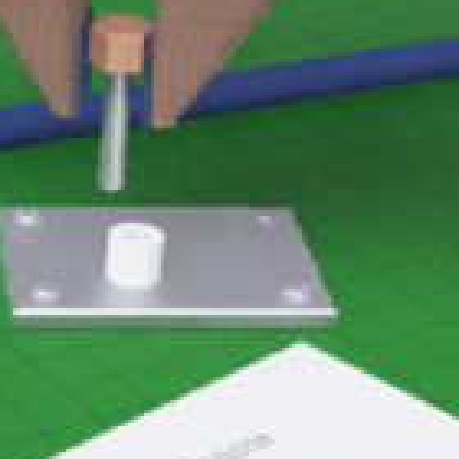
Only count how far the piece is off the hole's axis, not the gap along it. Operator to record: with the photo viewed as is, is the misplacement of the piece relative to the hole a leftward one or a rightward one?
Leftward
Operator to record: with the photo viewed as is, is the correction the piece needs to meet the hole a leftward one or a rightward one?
Rightward
